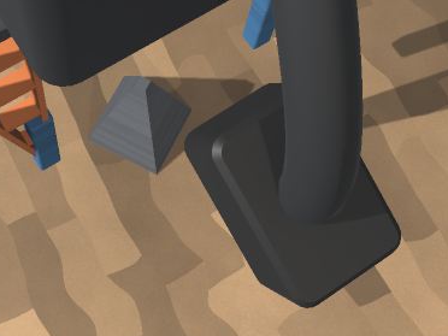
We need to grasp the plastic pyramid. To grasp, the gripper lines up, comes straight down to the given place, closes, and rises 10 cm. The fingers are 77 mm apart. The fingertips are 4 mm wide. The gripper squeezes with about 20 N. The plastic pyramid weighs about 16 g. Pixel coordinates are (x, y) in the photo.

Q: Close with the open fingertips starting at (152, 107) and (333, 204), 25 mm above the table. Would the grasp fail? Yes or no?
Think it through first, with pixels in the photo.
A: Way in: a finger hits the plastic pyramid at (135, 85).
Answer: Yes
